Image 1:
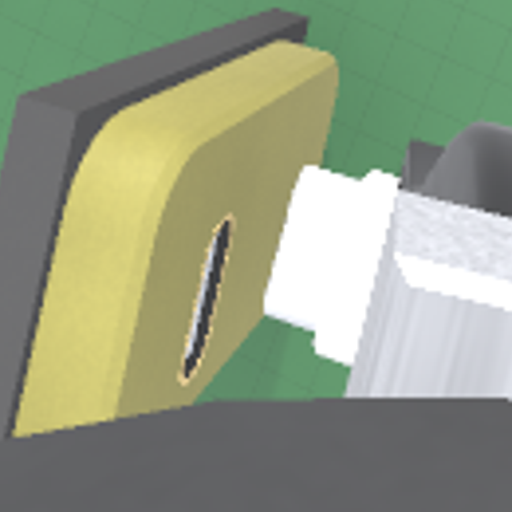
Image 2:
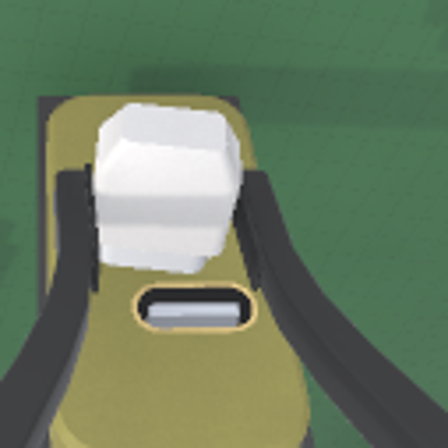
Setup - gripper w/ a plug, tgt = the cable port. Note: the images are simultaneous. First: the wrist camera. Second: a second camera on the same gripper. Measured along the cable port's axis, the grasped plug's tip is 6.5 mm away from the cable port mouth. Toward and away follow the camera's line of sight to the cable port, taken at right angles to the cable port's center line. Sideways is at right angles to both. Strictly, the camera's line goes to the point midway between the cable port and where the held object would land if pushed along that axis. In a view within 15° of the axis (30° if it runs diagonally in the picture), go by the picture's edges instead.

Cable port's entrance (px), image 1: (207, 298)
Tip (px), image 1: (286, 238)
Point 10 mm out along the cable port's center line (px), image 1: (283, 323)
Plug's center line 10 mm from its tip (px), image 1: (360, 262)
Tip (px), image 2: (150, 252)
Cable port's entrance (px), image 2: (195, 307)
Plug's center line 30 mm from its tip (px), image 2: (173, 131)
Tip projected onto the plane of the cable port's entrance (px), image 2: (147, 274)
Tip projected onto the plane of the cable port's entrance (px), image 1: (238, 223)
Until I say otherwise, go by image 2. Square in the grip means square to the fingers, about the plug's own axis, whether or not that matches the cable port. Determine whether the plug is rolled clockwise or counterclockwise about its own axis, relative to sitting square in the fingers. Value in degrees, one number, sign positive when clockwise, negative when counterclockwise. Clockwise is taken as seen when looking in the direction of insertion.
8
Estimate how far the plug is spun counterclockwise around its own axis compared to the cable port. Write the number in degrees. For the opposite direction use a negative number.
-7
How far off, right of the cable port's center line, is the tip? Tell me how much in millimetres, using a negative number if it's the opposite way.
-8.9
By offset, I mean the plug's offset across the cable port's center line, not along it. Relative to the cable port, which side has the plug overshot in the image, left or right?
Left
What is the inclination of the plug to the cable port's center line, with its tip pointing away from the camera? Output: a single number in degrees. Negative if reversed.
-1
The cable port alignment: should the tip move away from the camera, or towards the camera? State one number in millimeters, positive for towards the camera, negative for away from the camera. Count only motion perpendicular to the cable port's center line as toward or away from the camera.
4.0
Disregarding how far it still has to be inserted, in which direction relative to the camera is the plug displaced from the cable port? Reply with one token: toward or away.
away
